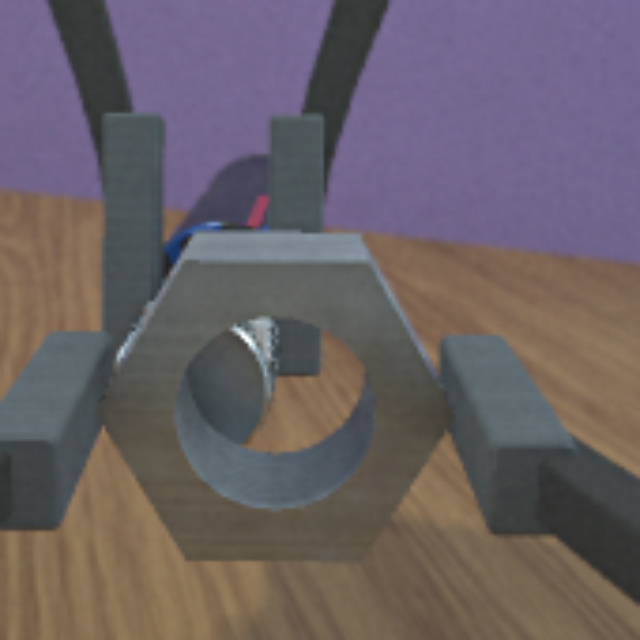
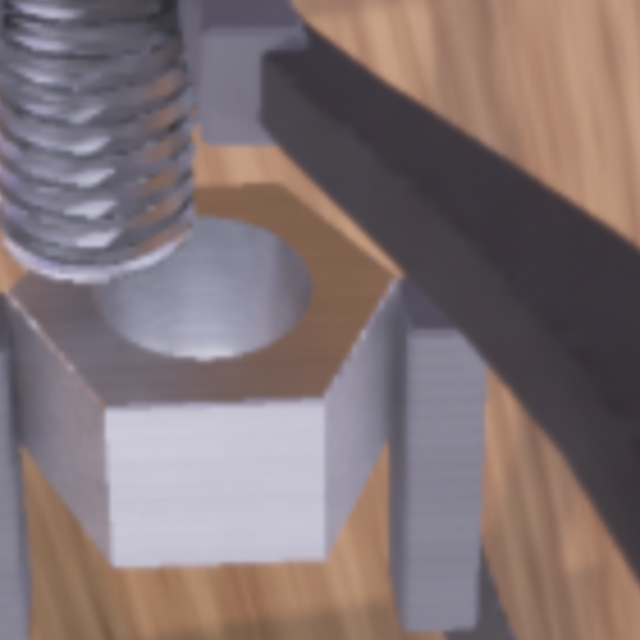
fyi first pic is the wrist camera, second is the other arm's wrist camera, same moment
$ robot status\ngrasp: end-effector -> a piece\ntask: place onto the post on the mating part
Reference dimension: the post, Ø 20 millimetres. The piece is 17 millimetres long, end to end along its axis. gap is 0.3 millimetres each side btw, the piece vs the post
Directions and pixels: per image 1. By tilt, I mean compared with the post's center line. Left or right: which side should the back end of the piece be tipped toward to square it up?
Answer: Left
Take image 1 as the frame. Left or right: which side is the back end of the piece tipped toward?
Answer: Right
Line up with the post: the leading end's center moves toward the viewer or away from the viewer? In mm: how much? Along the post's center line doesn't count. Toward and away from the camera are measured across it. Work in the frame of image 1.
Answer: Away, 7 mm
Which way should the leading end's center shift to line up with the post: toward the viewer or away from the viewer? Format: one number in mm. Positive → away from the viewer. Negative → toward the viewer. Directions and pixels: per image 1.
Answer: +7
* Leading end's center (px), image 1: [275, 368]
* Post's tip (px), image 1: [190, 389]
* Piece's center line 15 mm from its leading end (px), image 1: [275, 408]
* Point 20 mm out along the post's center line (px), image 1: [167, 446]
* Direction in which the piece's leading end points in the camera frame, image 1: [0.01, -0.20, 0.98]
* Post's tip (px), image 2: [91, 221]
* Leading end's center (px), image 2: [201, 283]
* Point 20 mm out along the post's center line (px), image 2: [91, 393]
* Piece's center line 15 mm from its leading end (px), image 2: [205, 413]
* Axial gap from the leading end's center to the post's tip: 4 mm
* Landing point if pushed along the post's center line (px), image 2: [202, 247]
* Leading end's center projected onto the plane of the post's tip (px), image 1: [277, 359]
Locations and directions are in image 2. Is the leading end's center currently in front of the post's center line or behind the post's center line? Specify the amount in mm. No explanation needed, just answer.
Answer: In front, 4 mm
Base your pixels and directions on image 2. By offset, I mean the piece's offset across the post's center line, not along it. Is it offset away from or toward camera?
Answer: Toward
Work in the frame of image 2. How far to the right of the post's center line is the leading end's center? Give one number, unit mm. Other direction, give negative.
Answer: +11
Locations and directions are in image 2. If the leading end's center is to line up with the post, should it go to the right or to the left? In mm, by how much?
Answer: Left, 11 mm
